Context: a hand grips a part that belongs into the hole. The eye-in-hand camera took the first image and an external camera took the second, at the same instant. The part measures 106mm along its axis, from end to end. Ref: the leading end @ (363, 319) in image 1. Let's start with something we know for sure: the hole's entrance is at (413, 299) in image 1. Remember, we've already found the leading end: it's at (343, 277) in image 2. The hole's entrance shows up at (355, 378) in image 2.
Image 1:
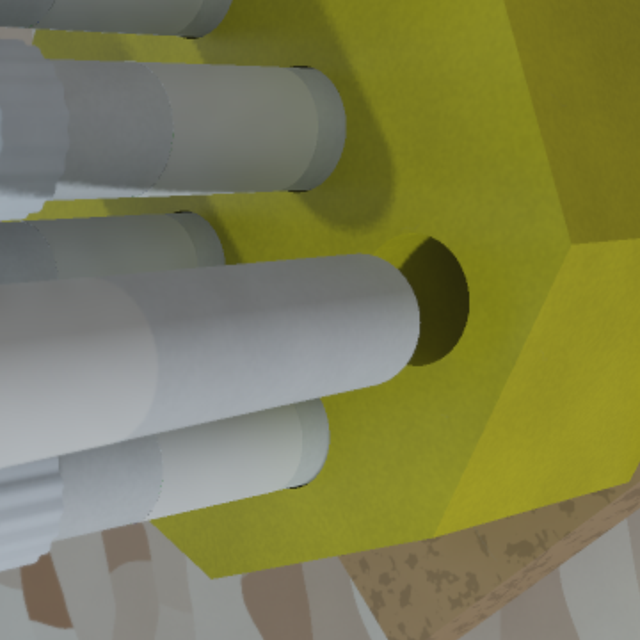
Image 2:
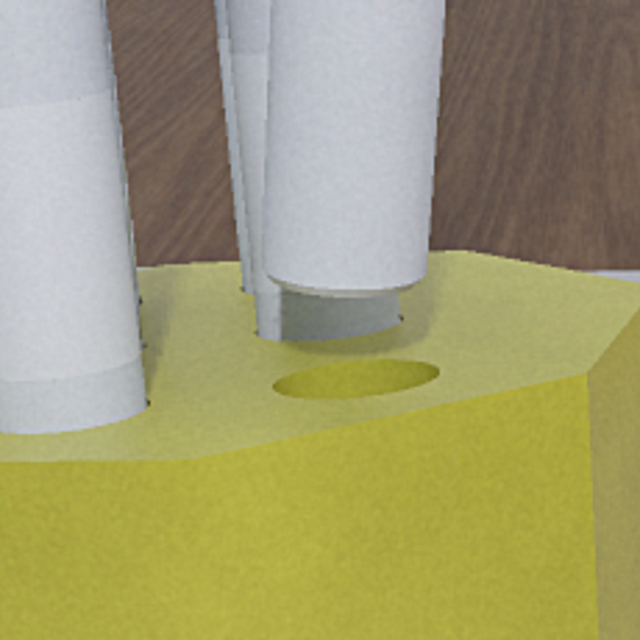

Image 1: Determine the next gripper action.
Tilt the part's back end 9.0° away from the viewer, pivoting on its leading end. Shift the part 1.7 mm toward the top of the picture. Then guide it straight in.
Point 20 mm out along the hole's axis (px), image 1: (310, 312)
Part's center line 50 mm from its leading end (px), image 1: (108, 359)
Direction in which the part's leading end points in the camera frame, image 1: [0.67, -0.11, 0.74]
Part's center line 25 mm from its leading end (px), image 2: (356, 21)
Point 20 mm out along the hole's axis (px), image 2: (339, 183)
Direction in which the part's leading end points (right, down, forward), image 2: [-0.02, 0.91, 0.42]
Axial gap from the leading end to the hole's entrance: 10.8 mm
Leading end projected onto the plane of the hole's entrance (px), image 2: (351, 382)
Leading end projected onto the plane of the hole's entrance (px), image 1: (417, 312)
